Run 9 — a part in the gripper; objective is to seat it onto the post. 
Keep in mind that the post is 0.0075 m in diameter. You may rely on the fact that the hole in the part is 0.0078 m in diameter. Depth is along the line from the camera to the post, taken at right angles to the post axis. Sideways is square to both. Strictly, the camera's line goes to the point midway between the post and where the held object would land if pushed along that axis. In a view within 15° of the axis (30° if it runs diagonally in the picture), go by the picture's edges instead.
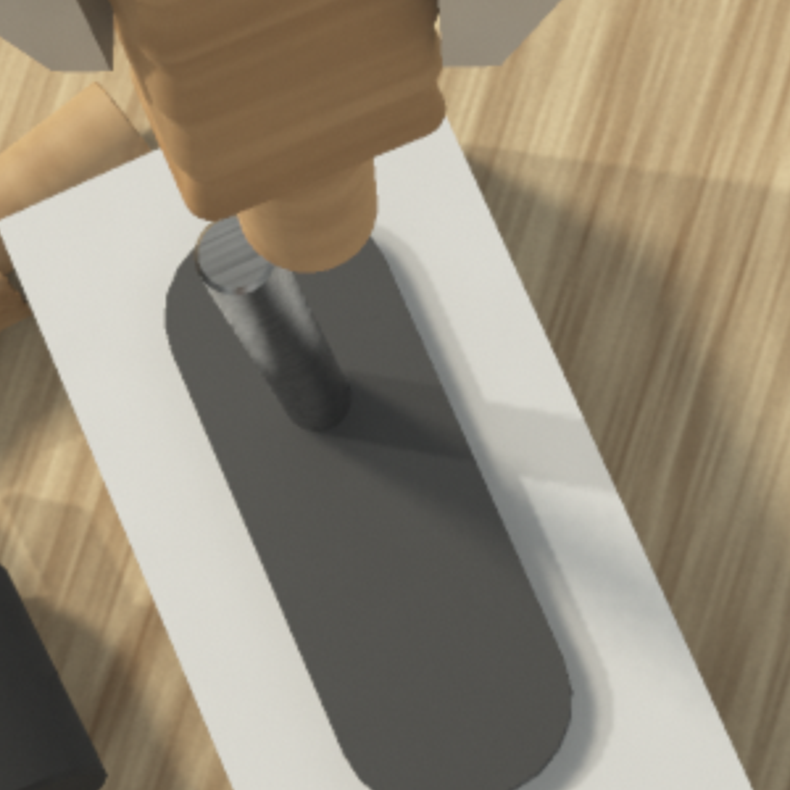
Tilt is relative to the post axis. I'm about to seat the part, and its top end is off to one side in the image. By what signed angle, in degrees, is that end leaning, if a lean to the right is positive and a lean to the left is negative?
5°

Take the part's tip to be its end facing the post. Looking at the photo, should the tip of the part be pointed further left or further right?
It should be pointed further right.

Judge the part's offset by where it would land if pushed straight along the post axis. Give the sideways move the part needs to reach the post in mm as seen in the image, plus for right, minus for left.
-7.4 mm

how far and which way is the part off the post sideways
7.4 mm right

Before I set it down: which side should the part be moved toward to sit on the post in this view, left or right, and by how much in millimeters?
Left, 7.4 millimeters

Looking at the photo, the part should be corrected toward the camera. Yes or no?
No

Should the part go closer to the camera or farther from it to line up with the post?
Farther

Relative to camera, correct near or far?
Far
